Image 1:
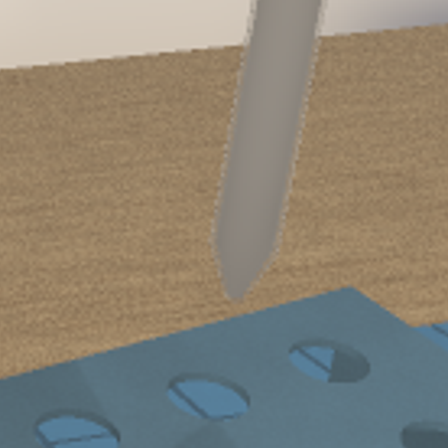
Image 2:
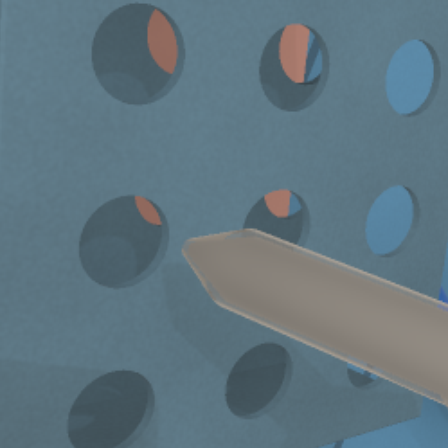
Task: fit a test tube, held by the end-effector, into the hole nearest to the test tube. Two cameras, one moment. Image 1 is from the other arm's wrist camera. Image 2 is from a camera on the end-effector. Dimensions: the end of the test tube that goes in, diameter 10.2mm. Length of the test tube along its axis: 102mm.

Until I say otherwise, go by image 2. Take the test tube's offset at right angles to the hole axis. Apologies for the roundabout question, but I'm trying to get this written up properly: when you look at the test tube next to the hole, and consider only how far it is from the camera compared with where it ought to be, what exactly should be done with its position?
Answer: Move it farther from the camera
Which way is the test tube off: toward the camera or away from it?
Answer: Toward the camera, 3.3 mm.
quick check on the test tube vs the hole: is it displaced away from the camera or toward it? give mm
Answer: toward the camera, 3.3 mm
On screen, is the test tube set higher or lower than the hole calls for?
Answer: higher
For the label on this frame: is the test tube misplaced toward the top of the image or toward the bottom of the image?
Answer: Top
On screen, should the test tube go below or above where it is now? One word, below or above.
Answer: below
